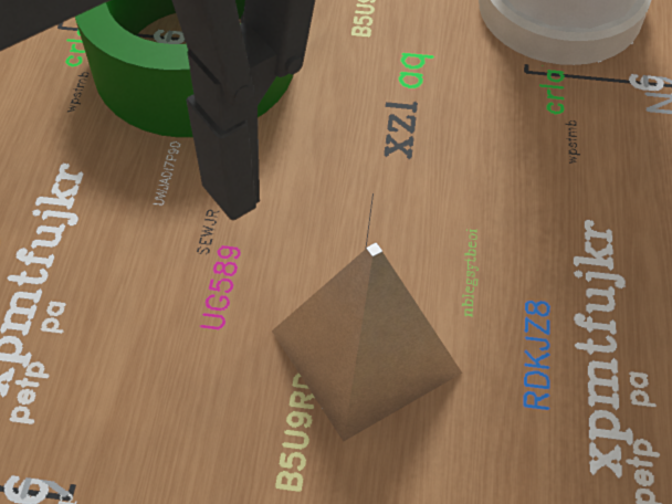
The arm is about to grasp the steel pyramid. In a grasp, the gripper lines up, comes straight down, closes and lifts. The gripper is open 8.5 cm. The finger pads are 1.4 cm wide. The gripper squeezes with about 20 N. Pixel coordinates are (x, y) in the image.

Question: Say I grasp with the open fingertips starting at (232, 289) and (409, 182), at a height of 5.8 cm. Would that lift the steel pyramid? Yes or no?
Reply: No
